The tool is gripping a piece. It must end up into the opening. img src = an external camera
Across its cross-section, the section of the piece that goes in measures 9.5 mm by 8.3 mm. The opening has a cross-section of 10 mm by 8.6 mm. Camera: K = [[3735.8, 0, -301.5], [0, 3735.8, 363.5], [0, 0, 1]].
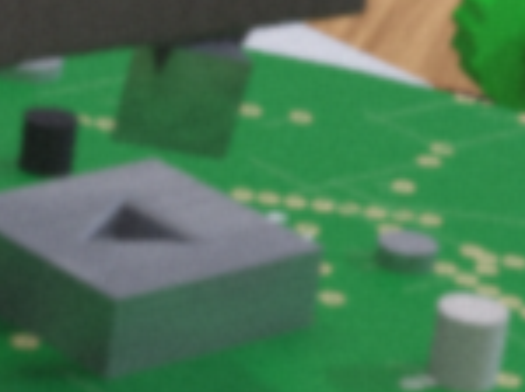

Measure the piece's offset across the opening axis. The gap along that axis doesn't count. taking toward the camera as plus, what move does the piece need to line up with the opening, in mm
-9.0 mm
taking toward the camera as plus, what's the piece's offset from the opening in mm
+9.0 mm
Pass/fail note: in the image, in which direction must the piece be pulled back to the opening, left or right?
Left
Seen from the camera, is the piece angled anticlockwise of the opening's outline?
No
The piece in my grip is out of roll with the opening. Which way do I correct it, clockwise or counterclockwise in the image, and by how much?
Counterclockwise, by 6°.
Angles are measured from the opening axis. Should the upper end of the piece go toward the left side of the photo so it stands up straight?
Yes
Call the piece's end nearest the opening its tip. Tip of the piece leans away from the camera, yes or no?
Yes
